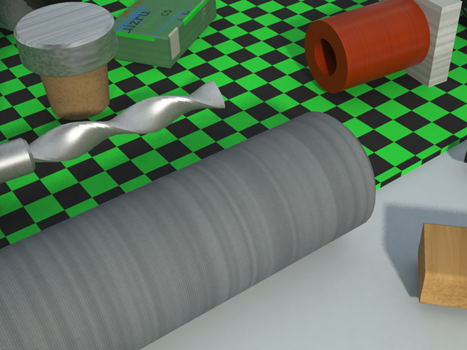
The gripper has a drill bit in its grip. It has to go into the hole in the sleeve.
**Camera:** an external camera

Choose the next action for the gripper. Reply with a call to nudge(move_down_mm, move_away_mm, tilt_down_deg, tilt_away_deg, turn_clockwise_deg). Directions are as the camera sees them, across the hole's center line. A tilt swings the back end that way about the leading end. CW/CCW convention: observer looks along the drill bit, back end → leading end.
nudge(-0.7, 0.2, 0, 0, 0)
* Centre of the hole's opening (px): (325, 57)
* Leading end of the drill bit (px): (217, 94)
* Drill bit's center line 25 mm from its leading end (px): (140, 118)
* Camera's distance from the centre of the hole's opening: 22.1 cm
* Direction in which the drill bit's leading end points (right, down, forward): [0.87, -0.33, 0.36]
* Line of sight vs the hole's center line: 58.7°
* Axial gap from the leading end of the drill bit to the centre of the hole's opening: 0.0392 m
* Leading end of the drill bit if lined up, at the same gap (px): (216, 92)
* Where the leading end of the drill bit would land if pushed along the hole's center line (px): (326, 59)
